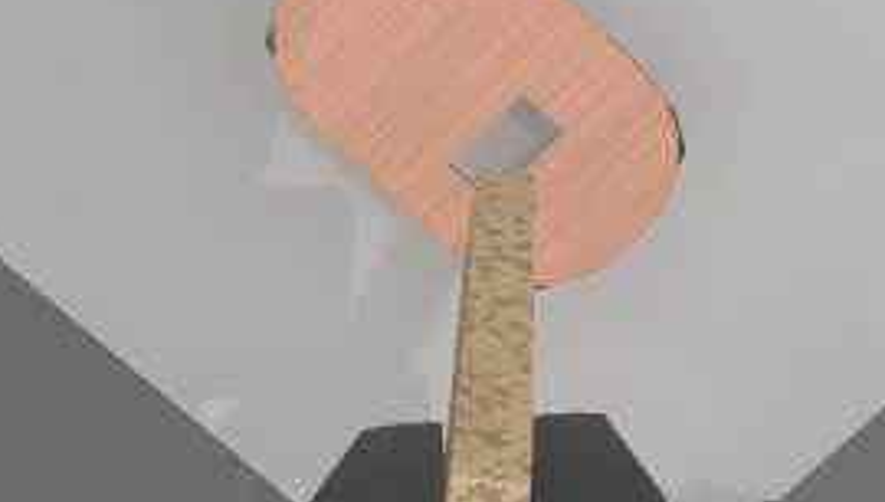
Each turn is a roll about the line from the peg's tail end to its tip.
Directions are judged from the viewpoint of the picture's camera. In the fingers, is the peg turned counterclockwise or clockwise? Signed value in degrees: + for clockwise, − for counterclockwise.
12
